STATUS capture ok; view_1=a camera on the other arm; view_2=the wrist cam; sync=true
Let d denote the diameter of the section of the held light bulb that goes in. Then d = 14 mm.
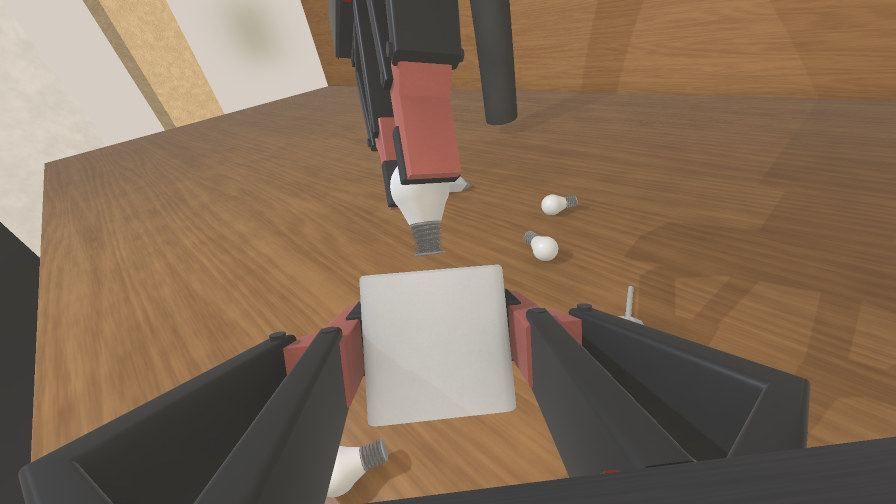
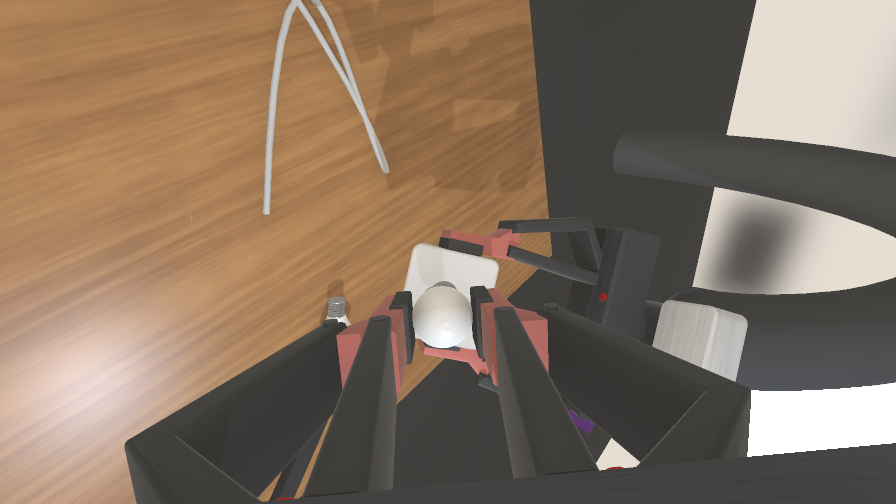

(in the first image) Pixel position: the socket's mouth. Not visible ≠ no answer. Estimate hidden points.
(434, 273)
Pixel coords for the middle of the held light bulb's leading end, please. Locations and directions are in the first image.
(429, 254)
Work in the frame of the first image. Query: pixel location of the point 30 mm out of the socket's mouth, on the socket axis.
(428, 203)
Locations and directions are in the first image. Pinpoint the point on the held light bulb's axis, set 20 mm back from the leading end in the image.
(423, 209)
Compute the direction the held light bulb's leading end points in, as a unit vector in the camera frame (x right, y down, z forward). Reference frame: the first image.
[0.14, 0.99, 0.01]
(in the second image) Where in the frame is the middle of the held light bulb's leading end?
(435, 298)
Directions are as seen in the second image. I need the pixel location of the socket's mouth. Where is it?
(443, 294)
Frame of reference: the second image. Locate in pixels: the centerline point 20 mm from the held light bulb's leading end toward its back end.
(439, 309)
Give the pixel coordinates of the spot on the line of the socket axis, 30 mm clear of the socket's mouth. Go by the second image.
(446, 306)
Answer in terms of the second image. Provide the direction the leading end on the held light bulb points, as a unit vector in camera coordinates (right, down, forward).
[-0.14, -0.13, 0.98]
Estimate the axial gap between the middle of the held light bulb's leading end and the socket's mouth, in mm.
8.3
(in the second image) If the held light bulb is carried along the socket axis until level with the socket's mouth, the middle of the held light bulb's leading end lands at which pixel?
(435, 295)
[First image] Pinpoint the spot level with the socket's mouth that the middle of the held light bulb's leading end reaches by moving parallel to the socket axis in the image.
(431, 273)
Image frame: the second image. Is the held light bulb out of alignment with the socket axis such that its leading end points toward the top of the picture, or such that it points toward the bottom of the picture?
Up
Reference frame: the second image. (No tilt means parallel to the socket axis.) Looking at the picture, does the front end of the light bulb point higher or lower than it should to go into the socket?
higher
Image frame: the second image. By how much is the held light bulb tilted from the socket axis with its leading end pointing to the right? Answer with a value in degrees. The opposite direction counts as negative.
-4.7
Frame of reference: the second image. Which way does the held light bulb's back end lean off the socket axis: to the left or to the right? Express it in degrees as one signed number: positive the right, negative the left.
4.7
